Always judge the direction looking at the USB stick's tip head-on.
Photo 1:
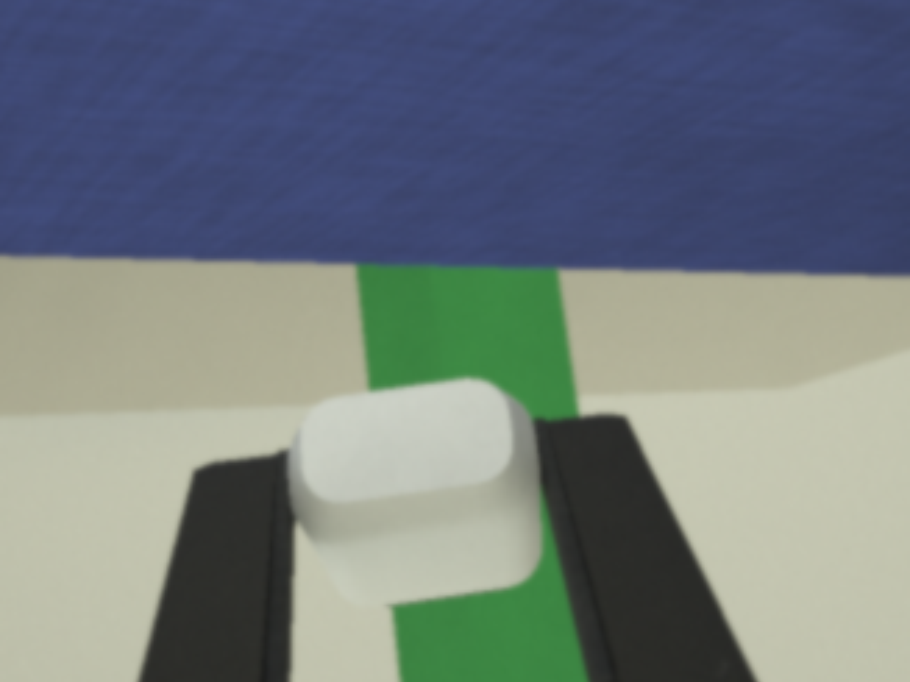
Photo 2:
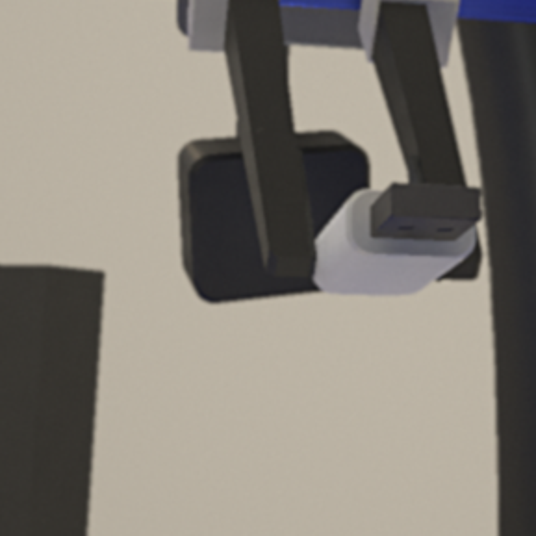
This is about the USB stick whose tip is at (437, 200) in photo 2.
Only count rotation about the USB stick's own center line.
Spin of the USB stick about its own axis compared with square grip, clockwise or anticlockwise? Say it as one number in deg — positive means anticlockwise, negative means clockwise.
0
